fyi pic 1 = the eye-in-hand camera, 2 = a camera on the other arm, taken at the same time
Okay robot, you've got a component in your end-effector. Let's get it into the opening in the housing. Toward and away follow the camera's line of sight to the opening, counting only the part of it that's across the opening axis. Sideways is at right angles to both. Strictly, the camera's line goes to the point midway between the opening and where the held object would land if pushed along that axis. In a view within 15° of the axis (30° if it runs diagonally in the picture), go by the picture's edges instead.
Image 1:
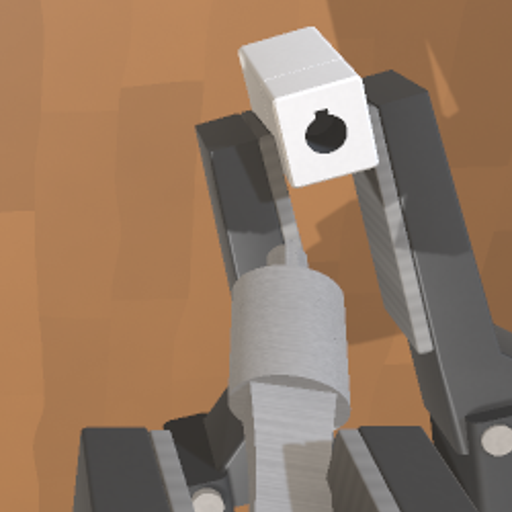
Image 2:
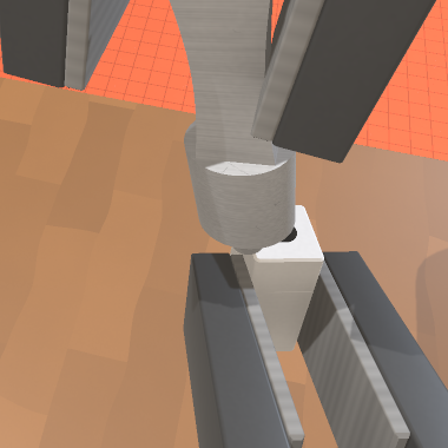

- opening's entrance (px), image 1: (326, 134)
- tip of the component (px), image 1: (287, 258)
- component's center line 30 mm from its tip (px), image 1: (288, 443)
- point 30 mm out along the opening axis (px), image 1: (395, 230)
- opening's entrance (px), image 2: (280, 230)
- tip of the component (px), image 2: (248, 240)
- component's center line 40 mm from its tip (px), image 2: (230, 51)
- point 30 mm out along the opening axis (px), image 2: (320, 82)
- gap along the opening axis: 9.5 mm
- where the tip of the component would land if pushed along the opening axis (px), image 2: (238, 282)
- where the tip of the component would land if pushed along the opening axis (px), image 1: (271, 227)
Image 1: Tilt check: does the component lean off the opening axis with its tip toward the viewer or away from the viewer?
toward
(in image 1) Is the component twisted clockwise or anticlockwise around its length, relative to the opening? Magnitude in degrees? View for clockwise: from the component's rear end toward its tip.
clockwise, 19°
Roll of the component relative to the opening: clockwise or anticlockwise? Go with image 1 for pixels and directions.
clockwise
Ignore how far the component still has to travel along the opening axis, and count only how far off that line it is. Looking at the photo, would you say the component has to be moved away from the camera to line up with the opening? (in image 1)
No
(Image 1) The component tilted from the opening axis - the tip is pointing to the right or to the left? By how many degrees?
right, 17°
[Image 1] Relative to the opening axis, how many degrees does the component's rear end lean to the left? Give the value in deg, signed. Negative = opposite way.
17
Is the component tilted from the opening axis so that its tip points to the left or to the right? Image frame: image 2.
right
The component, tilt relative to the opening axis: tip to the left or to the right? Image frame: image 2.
right
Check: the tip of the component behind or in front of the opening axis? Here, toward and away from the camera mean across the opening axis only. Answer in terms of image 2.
in front
